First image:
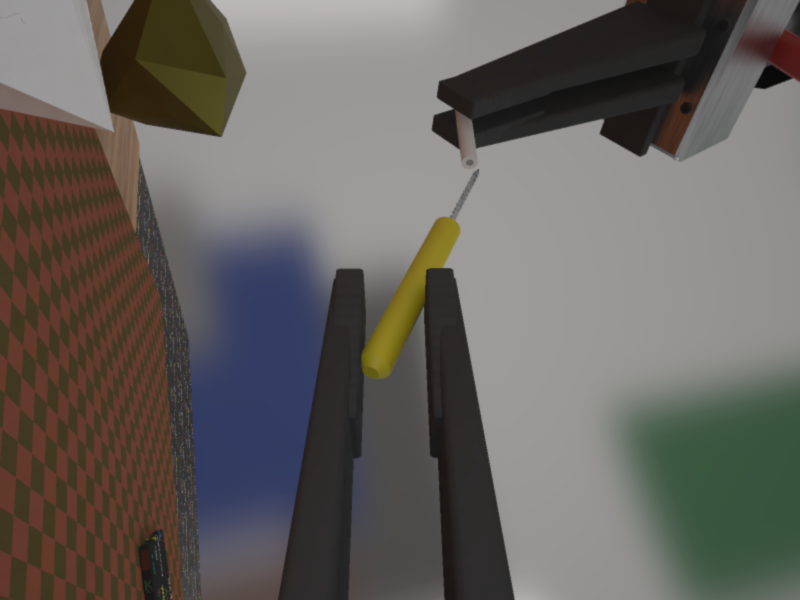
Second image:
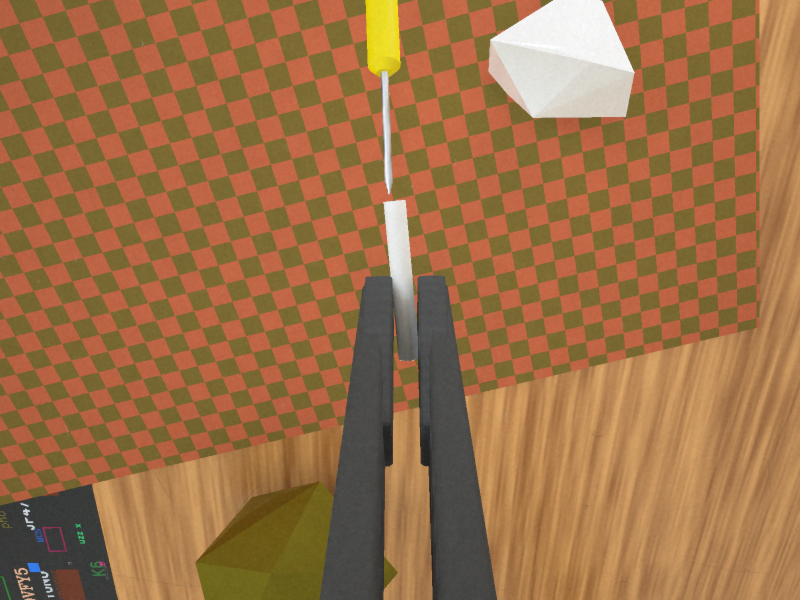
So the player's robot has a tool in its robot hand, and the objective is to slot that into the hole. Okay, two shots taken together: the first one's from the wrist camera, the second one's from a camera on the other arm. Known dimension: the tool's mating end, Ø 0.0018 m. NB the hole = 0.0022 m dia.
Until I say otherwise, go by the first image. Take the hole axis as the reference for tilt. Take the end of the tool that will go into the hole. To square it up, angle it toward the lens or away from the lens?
Toward the lens
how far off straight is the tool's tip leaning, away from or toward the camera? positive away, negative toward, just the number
+9°
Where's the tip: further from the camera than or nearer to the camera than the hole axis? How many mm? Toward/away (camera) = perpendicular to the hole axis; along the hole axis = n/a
1.7 mm further
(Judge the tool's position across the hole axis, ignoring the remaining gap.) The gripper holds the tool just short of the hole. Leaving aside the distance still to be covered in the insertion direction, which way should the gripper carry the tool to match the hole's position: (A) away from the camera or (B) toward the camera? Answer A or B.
B
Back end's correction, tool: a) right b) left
a
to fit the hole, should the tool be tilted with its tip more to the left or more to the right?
left
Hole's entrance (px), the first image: (469, 162)
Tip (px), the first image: (478, 169)
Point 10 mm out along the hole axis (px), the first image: (472, 184)
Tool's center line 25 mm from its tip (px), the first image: (453, 216)
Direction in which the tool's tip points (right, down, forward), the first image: [0.35, -0.65, 0.68]
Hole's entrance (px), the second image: (394, 201)
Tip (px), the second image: (389, 194)
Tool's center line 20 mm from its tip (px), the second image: (385, 109)
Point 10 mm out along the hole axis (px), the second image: (390, 154)
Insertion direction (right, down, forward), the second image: [0.09, 0.98, 0.17]
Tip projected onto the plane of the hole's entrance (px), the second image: (389, 201)
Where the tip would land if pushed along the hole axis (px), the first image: (477, 166)
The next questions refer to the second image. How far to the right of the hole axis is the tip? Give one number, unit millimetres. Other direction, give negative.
-1.0
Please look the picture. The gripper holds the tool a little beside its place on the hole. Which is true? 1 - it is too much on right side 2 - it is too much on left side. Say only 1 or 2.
2
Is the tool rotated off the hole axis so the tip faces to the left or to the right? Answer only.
Left
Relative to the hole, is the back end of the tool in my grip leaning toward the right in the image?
Yes
